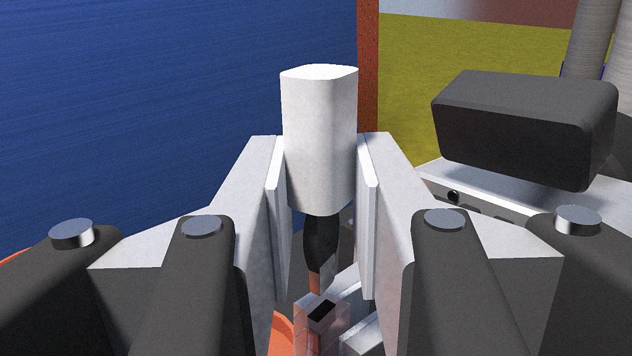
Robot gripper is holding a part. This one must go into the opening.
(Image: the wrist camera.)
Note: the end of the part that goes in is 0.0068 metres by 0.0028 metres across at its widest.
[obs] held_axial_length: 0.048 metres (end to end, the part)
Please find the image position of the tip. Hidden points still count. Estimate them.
(322, 287)

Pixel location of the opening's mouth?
(321, 310)

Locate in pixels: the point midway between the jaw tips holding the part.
(321, 184)

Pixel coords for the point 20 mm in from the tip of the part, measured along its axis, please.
(321, 210)

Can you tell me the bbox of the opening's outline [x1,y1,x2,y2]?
[307, 299, 336, 322]

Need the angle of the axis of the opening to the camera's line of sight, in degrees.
45

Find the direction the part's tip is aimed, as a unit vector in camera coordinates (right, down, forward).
[0.02, 0.90, 0.43]

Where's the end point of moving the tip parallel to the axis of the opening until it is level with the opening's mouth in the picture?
(323, 310)

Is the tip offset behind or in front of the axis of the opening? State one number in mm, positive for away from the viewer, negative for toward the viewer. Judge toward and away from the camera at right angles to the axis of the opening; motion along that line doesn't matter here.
0

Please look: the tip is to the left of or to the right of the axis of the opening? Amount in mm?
0 mm

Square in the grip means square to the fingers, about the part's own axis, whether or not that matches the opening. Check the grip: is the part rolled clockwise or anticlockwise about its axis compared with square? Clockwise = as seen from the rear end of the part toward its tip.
Clockwise

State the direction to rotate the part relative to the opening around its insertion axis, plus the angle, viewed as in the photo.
clockwise, 8°

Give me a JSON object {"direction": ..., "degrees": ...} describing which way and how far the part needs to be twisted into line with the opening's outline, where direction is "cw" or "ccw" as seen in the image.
{"direction": "cw", "degrees": 8}

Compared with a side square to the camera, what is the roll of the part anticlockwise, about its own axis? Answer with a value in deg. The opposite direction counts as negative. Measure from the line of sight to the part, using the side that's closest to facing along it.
-31

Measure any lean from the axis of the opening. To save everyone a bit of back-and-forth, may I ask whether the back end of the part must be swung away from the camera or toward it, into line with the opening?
Toward

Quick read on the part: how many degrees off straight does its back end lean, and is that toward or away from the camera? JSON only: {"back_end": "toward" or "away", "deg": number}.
{"back_end": "away", "deg": 2}

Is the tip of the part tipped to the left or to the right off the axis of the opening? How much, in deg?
1 deg left

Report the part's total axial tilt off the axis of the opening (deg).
2
